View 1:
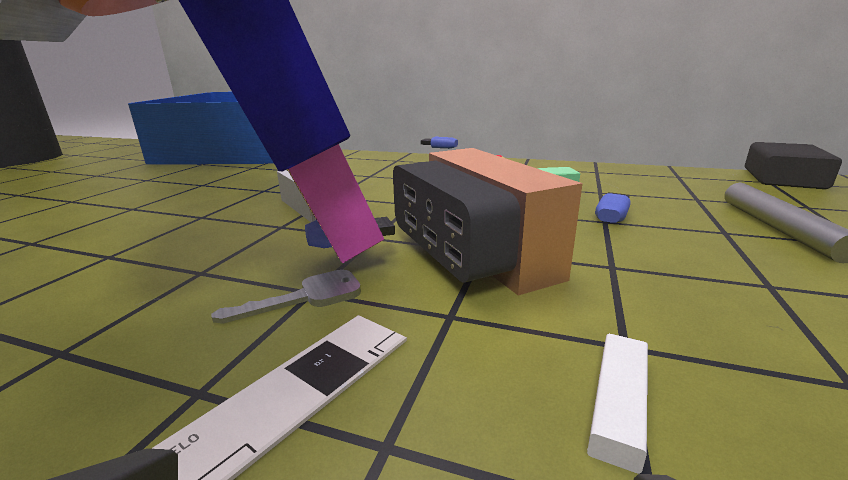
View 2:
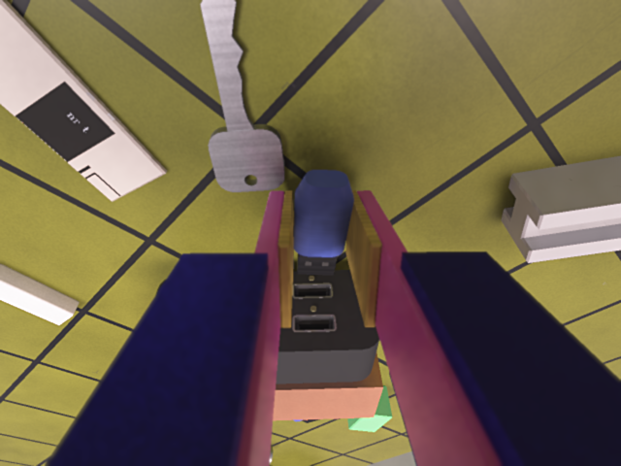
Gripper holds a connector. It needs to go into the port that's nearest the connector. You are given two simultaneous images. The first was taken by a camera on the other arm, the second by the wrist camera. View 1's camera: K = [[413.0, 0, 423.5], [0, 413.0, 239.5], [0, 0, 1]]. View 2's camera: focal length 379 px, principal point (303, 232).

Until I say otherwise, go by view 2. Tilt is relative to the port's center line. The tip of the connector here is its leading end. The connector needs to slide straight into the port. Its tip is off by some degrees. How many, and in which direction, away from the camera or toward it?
2 degrees, away from the camera.
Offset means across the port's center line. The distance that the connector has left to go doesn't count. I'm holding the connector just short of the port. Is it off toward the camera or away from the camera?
It's off away from the camera.
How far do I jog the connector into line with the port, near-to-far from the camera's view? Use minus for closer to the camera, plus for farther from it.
-1.3 mm
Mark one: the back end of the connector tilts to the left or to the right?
right
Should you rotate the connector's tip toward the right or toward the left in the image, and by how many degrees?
Toward the right, 3°
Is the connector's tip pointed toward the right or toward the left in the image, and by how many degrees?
Toward the left, 3°
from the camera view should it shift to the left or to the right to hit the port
to the left
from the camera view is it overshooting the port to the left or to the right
to the right
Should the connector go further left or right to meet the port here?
left
